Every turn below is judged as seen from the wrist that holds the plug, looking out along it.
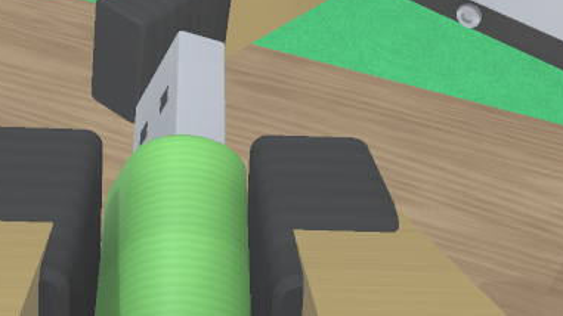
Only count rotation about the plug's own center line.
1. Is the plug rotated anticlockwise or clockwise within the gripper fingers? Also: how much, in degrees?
19.7 degrees clockwise

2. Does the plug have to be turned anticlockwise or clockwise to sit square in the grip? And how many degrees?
19.7 degrees anticlockwise
